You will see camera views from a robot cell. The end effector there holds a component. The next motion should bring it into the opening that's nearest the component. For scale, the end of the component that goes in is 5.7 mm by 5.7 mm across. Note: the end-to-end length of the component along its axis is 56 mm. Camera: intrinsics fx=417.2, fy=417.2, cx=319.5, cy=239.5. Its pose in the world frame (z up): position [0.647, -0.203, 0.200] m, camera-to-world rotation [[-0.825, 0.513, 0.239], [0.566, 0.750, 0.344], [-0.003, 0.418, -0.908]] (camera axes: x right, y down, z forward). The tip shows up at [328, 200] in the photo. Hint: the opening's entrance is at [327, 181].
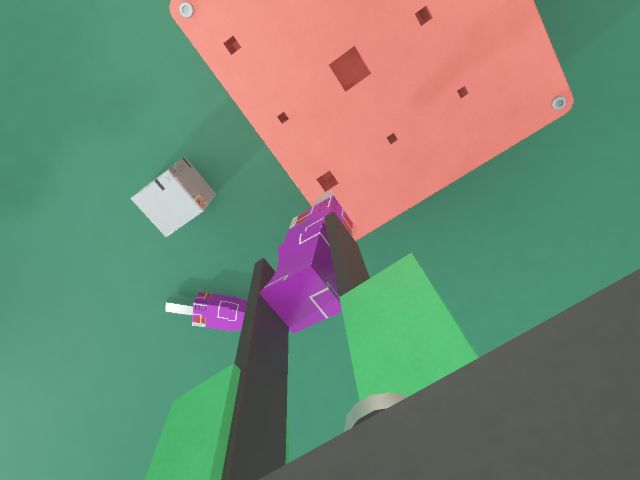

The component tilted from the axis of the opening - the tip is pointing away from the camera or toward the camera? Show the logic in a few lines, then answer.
Tip at [328, 200]
50 mm back along its center line: [305, 287]
If it were straight, that would be at [331, 272]
The difference has a component of 14.9 px away from the camera
At about 3.73 px/mm, that's 14.9 / 3.73 = 4.0 mm
Its tail end leans asin(4.0 / 50) = 5° that way, so its tip points toward the camera
Answer: toward
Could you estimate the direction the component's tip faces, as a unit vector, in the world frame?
[-0.15, 0.00, -0.99]
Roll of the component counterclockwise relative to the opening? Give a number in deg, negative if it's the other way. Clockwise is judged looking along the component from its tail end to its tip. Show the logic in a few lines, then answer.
Across its tip, its midline runs from [323, 193] to [333, 206]
Matched to the opening, that would run from [323, 193] to [333, 206]
So it's rolled about 0°
Answer: 0
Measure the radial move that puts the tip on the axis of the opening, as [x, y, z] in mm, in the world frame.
[0.0, 0.0, 0.0]
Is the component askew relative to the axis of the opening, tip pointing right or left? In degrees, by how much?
right, 7°
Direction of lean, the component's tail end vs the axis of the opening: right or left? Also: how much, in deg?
left, 7°
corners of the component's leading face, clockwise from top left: [316, 197], [330, 189], [340, 202], [326, 210]
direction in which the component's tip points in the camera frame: [0.13, -0.49, 0.86]
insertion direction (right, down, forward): [0.00, -0.42, 0.91]
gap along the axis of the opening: 22.2 mm
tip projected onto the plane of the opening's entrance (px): [327, 181]
